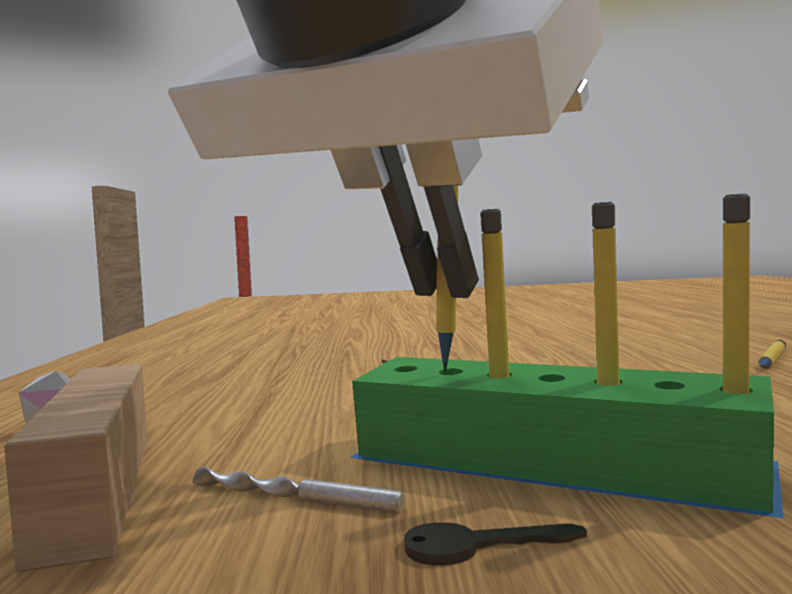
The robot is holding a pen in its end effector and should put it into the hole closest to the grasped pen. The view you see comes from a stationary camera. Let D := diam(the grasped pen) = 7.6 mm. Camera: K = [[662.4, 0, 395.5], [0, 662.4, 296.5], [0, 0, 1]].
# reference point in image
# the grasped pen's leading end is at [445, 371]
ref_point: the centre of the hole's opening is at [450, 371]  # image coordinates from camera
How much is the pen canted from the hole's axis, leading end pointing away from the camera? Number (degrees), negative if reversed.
-2
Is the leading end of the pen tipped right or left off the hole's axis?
left
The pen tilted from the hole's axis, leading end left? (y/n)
yes
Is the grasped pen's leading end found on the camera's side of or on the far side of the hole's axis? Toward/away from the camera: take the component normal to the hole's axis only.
camera's side
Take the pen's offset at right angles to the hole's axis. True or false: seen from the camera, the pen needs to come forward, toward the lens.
False
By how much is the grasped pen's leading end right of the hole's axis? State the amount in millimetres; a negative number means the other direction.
-2.3
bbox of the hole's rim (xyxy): [438, 368, 463, 375]
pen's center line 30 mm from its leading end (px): [446, 295]
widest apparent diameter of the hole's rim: 25 px
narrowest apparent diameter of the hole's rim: 7 px
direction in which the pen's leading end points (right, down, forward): [-0.01, 0.99, 0.13]
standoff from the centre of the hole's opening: 1.2 mm
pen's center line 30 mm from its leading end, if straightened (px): [439, 295]
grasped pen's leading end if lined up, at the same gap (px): [450, 368]
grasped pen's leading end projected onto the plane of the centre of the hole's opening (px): [445, 374]
